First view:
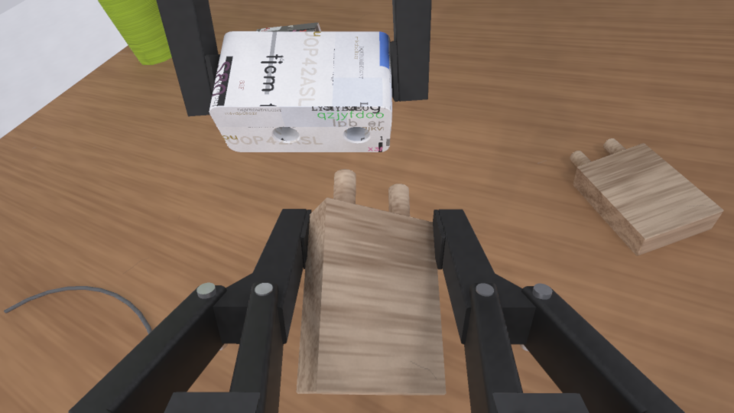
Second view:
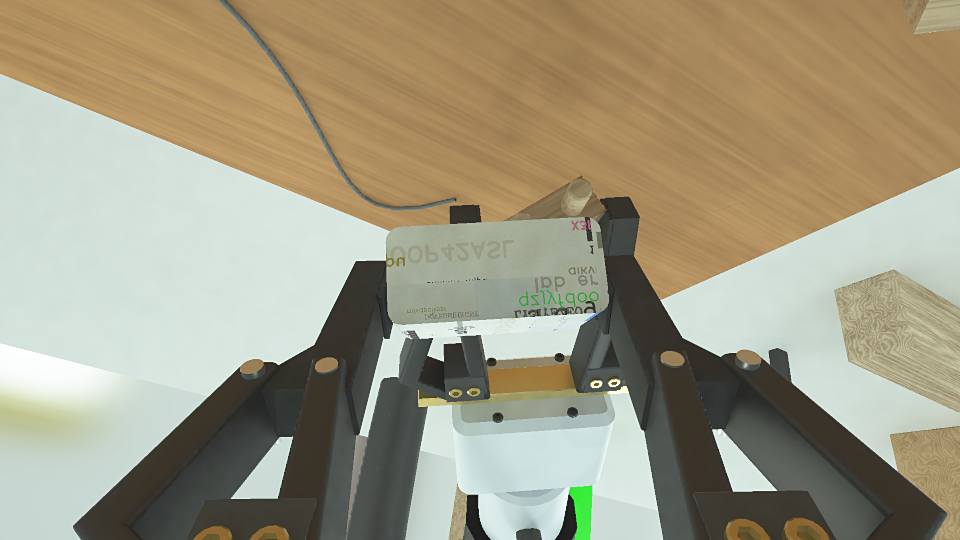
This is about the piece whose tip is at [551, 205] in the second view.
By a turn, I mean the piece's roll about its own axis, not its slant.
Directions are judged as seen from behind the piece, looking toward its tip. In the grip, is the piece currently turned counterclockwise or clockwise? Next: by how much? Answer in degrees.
Clockwise, 28°
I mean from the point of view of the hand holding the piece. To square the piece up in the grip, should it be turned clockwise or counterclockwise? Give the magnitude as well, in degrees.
Counterclockwise, 28°
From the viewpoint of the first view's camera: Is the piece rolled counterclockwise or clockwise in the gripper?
Clockwise
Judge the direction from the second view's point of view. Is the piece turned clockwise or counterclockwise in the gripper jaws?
Counterclockwise
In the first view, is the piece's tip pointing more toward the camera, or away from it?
Away
